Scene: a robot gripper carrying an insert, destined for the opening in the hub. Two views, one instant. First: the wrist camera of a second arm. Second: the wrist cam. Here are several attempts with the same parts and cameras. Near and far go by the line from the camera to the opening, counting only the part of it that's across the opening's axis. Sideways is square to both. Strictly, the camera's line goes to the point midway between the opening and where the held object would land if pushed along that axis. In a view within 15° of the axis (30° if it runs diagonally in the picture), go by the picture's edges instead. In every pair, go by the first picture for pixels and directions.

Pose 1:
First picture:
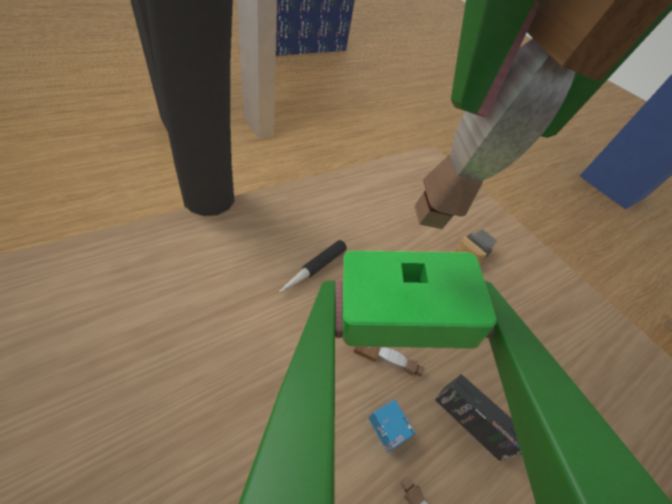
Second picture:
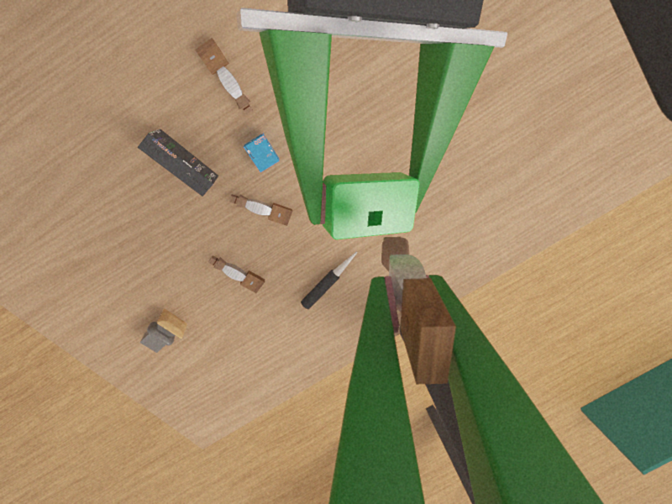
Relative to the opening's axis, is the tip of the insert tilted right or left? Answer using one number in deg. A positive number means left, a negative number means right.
18

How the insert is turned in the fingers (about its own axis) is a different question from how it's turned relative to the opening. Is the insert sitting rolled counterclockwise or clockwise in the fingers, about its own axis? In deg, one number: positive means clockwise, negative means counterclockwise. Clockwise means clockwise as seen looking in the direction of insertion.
0
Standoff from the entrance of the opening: 20.7 mm

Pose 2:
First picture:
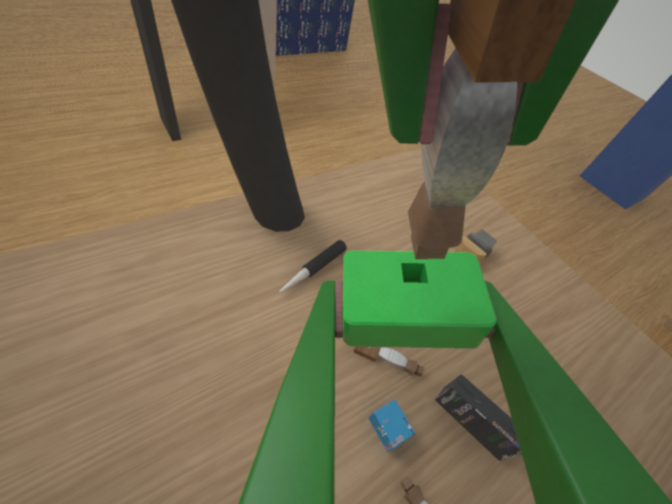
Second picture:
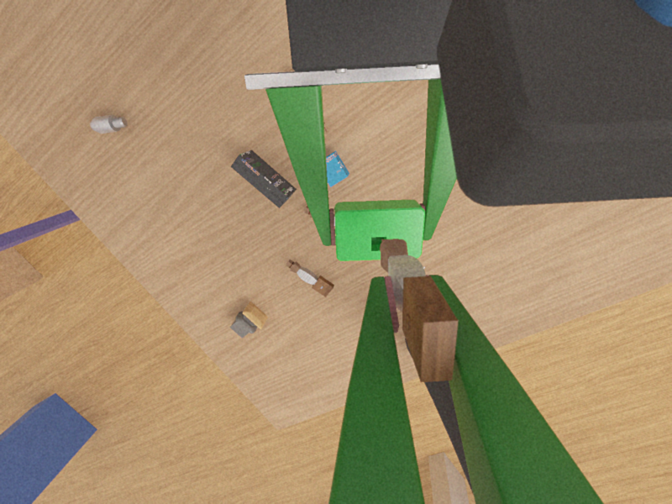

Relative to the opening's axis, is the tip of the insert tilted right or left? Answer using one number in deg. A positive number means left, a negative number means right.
0

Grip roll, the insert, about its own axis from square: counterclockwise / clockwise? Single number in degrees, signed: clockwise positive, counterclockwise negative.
-2
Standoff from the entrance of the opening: 23.2 mm

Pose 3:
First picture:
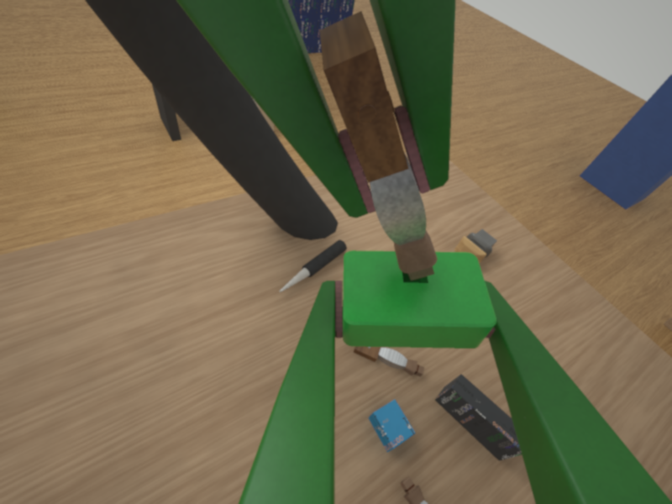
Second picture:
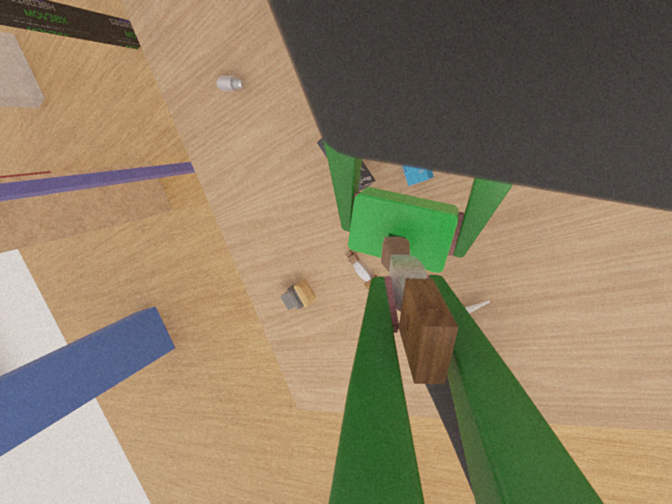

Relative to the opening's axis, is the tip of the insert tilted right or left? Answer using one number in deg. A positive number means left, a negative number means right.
-19

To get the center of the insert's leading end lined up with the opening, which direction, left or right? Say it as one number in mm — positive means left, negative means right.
1.4

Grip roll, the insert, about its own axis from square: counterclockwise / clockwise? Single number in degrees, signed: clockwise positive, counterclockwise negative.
4
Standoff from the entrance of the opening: 2.5 mm

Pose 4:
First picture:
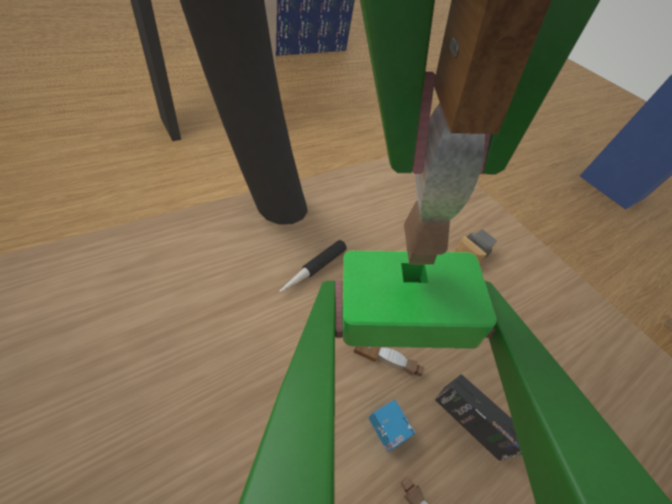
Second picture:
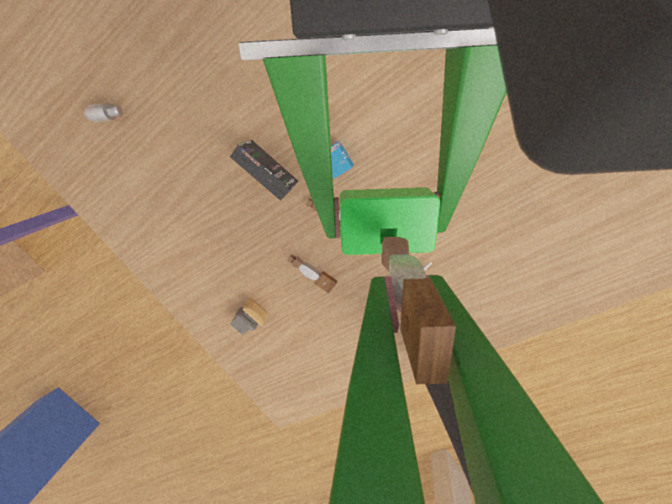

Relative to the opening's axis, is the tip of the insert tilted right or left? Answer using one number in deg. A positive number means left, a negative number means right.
0

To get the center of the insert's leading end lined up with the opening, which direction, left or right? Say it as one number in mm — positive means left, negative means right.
0.0

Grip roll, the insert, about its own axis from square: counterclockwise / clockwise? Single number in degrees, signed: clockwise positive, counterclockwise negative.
0
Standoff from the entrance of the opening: 9.3 mm
